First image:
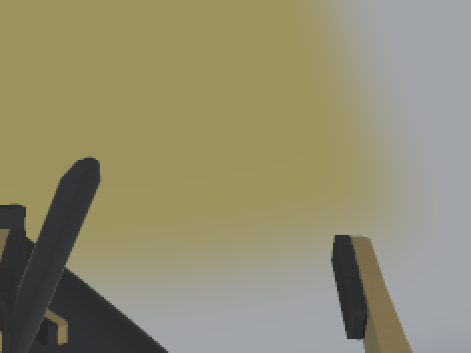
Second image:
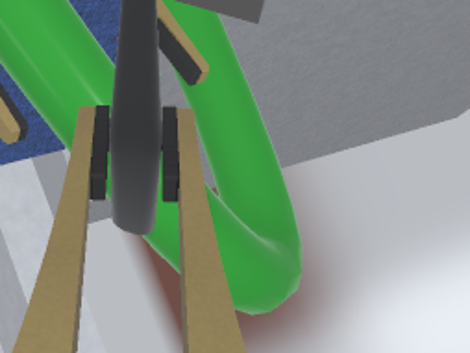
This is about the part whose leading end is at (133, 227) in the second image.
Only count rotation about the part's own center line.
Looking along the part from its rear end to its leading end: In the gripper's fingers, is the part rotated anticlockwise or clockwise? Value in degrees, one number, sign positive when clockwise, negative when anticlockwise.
17

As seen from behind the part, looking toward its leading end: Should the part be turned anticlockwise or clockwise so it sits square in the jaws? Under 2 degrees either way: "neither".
anticlockwise
